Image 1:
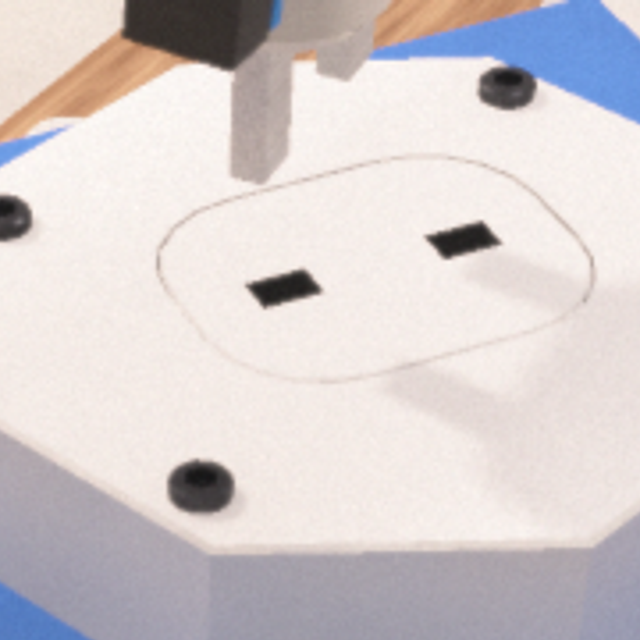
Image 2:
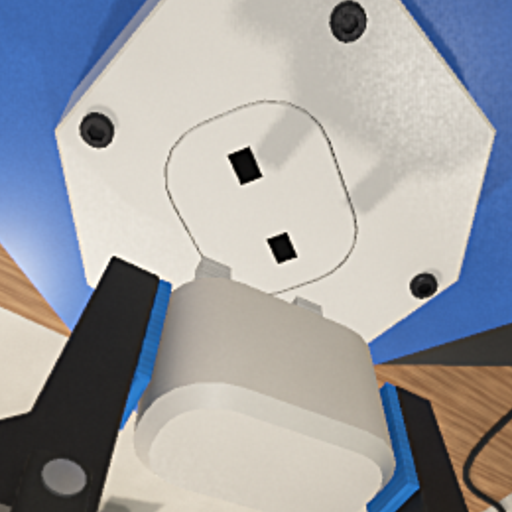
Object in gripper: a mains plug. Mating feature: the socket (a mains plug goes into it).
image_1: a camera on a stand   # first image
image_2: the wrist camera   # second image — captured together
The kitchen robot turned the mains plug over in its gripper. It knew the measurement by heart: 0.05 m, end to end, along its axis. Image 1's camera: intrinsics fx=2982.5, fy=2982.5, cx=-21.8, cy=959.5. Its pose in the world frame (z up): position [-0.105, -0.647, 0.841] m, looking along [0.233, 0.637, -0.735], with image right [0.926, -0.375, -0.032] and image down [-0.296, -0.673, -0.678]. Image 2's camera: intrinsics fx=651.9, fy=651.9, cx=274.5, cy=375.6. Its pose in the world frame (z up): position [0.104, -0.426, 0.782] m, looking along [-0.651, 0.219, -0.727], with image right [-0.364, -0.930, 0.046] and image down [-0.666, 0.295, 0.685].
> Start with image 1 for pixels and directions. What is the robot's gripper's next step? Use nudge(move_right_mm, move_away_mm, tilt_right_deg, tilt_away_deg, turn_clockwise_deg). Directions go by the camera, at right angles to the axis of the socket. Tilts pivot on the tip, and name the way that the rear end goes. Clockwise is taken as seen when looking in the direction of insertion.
nudge(8.8, -0.5, 0, 0, 40)

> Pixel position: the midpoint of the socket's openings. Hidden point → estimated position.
[374, 264]

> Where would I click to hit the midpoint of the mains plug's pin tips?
[302, 117]

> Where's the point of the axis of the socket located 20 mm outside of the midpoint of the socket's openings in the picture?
[387, 102]

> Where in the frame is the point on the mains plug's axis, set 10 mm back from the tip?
[306, 32]

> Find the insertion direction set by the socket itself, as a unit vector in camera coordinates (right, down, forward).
[0.03, 0.68, 0.73]

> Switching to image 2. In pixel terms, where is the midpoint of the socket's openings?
[264, 209]

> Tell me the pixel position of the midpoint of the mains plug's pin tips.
[260, 287]

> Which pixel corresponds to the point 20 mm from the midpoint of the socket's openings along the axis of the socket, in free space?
[268, 258]

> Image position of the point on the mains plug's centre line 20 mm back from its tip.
[263, 348]

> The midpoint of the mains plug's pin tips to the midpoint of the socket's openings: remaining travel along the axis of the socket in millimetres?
18 mm

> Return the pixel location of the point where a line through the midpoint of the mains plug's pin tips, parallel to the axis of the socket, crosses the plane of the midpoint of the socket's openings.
[257, 243]

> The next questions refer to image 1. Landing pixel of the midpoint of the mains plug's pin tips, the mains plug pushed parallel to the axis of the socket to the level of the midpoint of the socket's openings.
[294, 257]

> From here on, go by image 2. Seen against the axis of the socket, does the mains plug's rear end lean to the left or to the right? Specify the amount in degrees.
0°

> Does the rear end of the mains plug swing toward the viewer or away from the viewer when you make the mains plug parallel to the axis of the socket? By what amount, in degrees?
0°
